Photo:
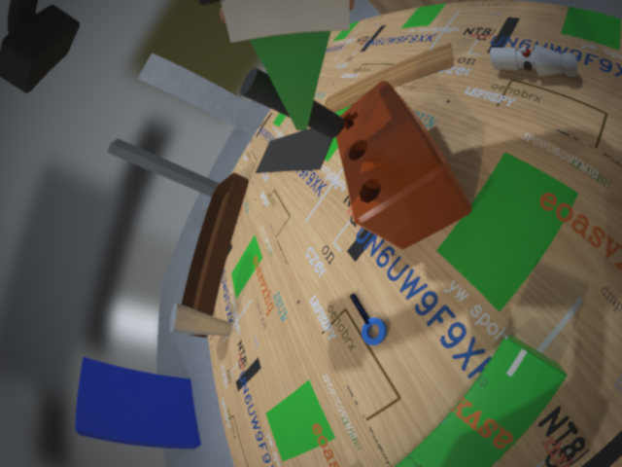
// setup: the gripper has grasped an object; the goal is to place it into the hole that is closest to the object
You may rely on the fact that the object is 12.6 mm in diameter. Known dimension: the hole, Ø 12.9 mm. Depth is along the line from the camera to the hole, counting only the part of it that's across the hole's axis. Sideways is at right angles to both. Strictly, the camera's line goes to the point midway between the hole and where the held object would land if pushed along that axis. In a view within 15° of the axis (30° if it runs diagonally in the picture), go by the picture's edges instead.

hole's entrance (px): (357, 149)
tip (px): (334, 127)
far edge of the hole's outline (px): (352, 145)
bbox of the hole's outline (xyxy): [348, 139, 367, 160]
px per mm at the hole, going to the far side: 1.1
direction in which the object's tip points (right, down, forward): [0.73, 0.13, 0.67]

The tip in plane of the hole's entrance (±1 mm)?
no
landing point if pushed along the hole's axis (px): (355, 143)

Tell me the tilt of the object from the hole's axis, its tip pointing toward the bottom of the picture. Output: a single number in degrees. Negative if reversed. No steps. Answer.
-5.3

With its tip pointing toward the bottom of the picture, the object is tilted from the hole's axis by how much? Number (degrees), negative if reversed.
-5.3

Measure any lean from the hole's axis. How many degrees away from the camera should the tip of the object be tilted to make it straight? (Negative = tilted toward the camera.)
-11.2°

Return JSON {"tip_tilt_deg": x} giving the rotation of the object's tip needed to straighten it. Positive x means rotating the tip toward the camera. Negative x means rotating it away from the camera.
{"tip_tilt_deg": 11.2}

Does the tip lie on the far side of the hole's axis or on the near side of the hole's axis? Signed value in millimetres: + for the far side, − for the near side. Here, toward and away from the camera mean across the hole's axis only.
5.9
